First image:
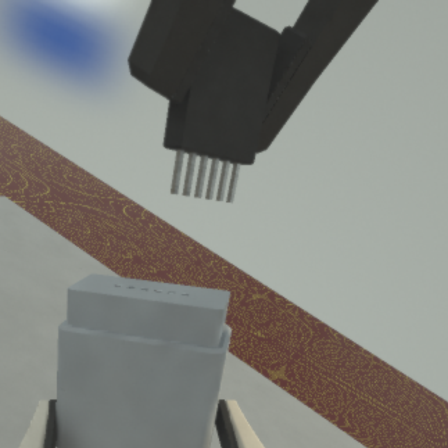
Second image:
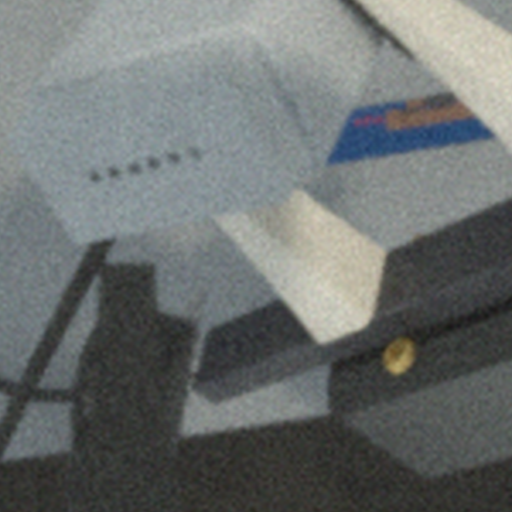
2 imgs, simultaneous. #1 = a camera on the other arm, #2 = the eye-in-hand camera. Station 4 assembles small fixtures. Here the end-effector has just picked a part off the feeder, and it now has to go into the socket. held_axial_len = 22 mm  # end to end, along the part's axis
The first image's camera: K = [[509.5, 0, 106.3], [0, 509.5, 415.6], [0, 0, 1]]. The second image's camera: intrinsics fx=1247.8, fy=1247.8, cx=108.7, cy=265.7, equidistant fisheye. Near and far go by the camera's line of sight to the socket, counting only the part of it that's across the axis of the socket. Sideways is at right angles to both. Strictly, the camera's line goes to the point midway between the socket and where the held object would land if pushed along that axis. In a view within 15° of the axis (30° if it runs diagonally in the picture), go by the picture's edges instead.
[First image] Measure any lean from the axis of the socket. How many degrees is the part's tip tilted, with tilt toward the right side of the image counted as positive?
-2°
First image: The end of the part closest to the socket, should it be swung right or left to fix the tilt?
It should be swung right.
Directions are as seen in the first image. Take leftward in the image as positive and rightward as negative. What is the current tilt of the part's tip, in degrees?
2°
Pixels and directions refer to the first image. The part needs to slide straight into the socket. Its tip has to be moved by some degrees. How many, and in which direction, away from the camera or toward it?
5 degrees, away from the camera.
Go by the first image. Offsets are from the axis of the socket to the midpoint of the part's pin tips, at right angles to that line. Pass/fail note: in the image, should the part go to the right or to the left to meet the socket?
To the left
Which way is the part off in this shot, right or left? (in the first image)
It's off to the right.
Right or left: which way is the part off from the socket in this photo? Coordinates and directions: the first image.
It's off to the right.
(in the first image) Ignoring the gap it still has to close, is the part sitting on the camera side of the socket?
Yes
